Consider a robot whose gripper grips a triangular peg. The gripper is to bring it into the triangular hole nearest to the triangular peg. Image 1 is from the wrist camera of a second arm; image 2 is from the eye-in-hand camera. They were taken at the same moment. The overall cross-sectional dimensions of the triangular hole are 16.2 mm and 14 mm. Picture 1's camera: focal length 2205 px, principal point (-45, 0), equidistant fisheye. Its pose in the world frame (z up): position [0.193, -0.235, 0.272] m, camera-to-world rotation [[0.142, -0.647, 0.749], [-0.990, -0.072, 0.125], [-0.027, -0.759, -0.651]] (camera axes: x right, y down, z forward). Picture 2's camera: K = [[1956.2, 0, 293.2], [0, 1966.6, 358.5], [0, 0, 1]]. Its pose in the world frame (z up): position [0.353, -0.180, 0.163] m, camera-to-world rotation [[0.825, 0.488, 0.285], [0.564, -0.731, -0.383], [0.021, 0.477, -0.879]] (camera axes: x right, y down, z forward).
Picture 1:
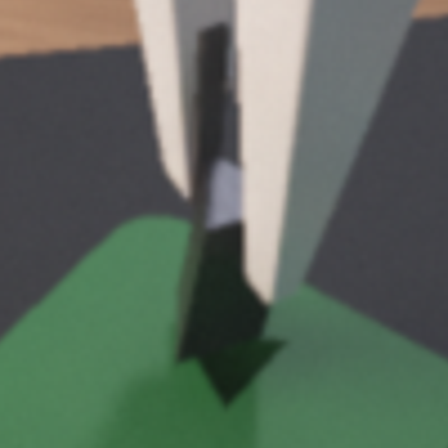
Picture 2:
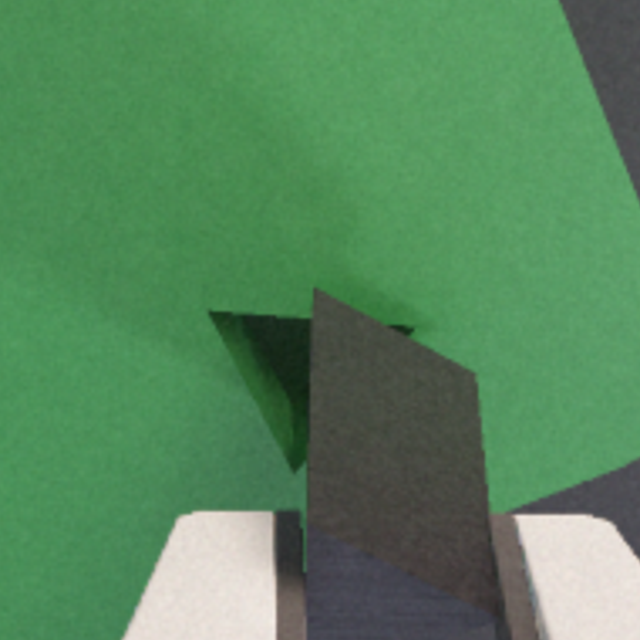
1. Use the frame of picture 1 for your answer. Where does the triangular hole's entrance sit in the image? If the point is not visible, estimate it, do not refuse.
(231, 359)

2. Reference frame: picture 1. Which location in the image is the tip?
(205, 329)

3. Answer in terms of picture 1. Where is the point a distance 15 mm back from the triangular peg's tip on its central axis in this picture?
(222, 258)

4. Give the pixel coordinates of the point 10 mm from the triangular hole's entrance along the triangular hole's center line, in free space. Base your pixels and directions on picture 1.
(235, 313)

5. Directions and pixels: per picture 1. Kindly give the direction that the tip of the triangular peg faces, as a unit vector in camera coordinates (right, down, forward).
[-0.08, 0.76, 0.65]

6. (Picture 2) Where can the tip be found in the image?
(365, 369)

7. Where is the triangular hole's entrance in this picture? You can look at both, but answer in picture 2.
(305, 372)

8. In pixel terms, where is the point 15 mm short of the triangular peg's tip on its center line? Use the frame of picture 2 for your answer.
(367, 492)

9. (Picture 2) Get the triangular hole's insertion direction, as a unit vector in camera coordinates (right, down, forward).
[-0.02, -0.48, 0.88]

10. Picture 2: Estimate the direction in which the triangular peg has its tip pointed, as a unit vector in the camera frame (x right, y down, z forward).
[0.02, -0.56, 0.83]

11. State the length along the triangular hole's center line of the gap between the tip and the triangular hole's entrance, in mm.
3.1

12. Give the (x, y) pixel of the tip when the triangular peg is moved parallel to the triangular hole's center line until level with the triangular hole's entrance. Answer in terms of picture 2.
(363, 350)

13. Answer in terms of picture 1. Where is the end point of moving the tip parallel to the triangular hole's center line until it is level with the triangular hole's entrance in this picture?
(204, 343)

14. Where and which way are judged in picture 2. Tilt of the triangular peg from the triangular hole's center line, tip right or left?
right

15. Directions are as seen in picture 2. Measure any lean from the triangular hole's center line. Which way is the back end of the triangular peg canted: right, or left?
It's canted left.

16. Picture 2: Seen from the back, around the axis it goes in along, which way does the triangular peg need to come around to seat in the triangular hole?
Counterclockwise

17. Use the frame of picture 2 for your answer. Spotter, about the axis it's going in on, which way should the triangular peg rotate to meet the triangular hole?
Counterclockwise

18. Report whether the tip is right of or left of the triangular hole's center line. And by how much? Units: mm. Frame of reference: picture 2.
4.6 mm right

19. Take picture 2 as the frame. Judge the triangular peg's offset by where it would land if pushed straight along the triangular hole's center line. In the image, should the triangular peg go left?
Yes

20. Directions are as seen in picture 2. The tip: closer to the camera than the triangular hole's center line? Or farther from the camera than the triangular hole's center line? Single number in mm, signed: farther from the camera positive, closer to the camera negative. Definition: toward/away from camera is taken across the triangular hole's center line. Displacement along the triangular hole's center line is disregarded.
-1.5

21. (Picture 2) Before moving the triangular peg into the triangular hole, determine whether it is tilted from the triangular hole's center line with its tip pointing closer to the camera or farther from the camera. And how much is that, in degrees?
5 degrees closer

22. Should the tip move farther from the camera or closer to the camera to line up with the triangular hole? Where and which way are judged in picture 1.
closer

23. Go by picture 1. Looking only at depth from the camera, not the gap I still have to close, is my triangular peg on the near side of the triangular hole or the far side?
It's on the far side.
